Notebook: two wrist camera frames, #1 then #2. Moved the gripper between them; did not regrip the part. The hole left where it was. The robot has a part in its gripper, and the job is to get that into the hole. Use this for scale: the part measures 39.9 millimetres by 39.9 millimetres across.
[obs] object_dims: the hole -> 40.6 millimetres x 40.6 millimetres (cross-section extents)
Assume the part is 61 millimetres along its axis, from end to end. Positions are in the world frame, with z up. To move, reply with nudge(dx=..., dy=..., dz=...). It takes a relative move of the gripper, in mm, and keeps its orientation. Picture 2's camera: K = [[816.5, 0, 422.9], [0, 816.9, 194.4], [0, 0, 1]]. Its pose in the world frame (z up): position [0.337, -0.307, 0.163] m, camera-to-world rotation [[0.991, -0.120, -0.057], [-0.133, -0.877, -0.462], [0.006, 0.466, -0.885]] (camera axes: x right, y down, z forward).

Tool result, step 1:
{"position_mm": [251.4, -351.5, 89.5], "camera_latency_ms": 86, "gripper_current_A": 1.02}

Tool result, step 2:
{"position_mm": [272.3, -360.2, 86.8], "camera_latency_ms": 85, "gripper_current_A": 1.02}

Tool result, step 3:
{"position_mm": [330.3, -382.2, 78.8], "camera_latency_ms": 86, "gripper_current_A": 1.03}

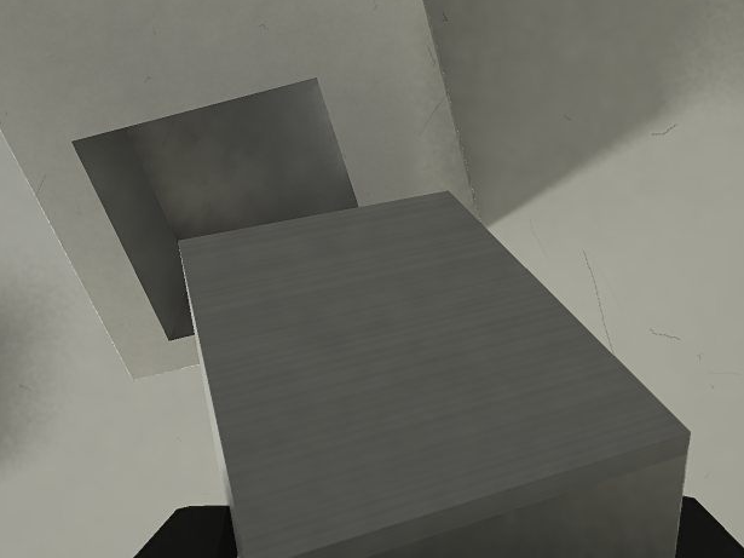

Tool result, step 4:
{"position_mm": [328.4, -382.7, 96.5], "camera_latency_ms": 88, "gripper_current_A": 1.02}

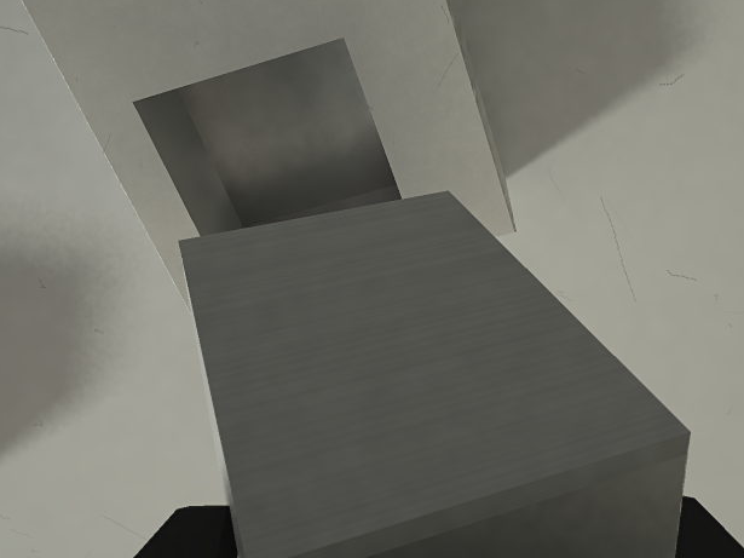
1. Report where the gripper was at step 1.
[251.4, -351.5, 89.5]
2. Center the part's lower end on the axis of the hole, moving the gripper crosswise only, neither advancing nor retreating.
nudge(dx=-11.1, dy=11.5, dz=0.0)
